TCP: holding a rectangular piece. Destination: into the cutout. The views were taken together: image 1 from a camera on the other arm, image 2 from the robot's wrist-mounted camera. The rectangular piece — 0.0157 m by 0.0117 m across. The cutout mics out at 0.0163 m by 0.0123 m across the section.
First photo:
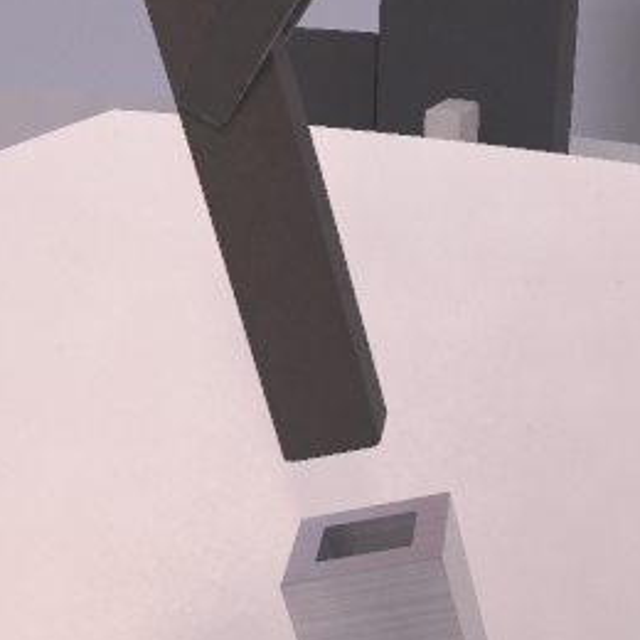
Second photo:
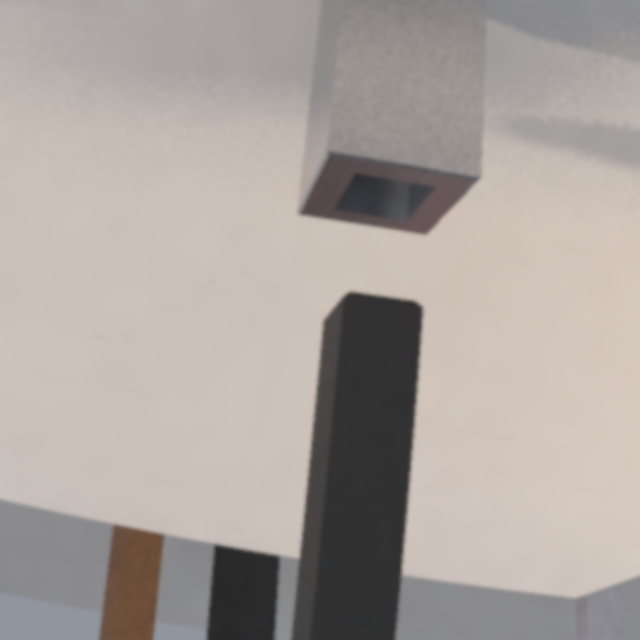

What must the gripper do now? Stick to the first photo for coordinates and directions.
It's lined up and straight, so push it straight in.
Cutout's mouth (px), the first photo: [367, 536]
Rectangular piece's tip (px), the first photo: [338, 441]
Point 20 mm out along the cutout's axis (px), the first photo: [335, 427]
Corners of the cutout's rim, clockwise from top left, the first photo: [324, 527], [417, 510], [412, 545], [314, 562]
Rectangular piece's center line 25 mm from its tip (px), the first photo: [296, 296]
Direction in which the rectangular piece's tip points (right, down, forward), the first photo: [0.27, 0.88, 0.39]
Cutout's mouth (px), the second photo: [382, 198]
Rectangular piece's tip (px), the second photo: [371, 307]
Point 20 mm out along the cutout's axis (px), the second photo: [371, 324]
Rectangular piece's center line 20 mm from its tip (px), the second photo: [360, 439]
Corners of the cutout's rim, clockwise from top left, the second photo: [355, 173], [436, 186], [406, 221], [333, 209]
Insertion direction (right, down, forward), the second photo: [0.10, -0.96, 0.25]
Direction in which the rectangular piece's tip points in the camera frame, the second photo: [0.10, -0.96, 0.25]
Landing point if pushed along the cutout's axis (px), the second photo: [381, 199]
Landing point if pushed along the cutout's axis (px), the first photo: [365, 535]
